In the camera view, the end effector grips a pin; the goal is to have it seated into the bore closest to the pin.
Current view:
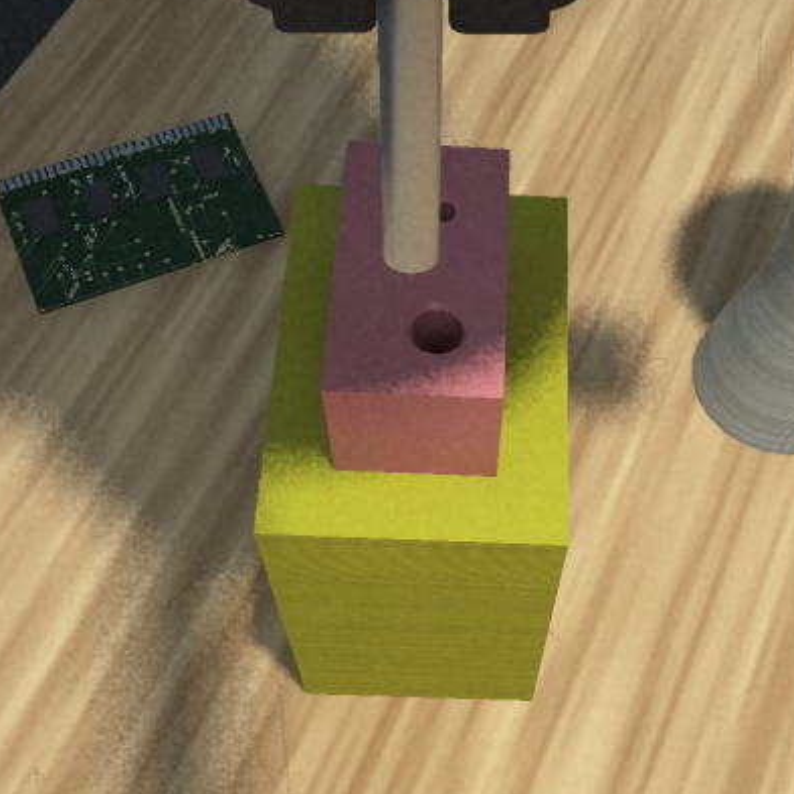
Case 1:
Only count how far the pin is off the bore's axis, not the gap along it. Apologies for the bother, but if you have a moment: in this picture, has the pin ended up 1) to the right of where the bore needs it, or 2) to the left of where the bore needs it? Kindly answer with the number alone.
2

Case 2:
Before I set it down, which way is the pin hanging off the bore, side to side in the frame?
Left

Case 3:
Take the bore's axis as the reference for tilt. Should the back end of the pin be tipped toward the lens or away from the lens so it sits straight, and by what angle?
Toward the lens, 14°

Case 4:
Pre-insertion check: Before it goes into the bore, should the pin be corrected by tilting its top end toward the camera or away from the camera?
Its top end should be tilted 14° toward the camera.
